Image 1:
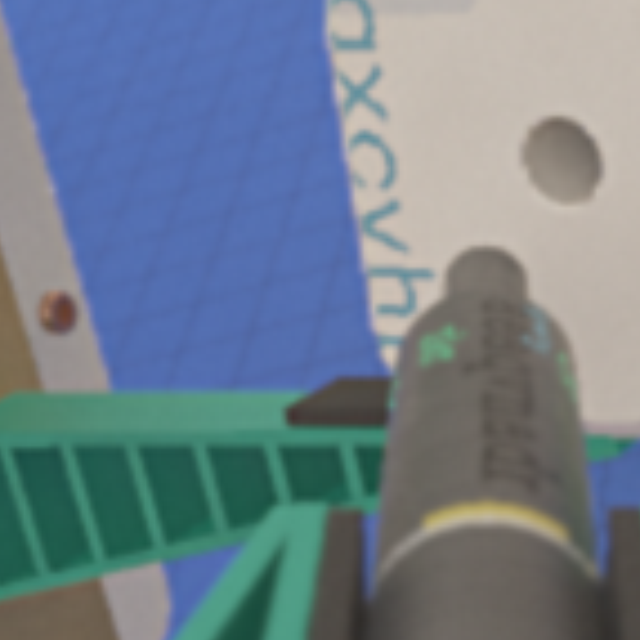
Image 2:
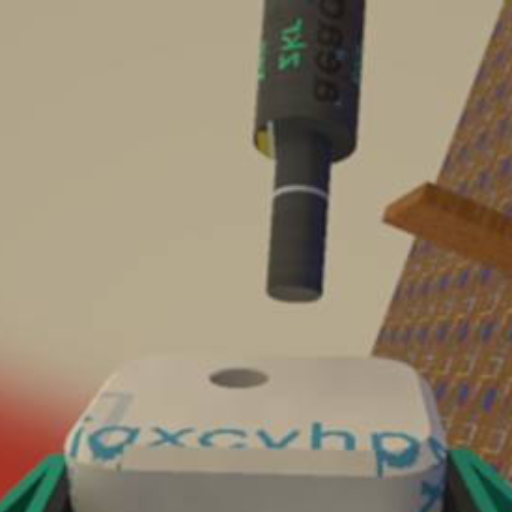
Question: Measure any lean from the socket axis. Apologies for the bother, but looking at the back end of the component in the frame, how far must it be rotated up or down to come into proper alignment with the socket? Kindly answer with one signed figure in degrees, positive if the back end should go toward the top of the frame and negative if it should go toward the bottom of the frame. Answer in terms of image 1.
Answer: +16°
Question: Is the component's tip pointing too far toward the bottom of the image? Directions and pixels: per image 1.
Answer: No
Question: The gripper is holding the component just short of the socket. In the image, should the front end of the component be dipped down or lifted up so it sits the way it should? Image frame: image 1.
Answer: down
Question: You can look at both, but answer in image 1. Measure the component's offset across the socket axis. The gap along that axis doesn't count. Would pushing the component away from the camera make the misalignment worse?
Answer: Yes
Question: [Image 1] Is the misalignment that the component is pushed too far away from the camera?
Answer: Yes
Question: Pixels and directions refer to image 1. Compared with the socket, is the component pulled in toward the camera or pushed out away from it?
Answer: Pushed out
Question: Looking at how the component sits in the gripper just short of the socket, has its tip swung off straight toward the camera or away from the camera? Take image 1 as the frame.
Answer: Its tip has swung 28° away from the camera.
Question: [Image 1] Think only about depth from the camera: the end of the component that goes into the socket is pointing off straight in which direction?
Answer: Away from the camera
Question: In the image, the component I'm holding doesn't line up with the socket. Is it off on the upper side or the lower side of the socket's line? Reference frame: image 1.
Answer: lower
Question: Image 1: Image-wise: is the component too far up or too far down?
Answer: Too far down
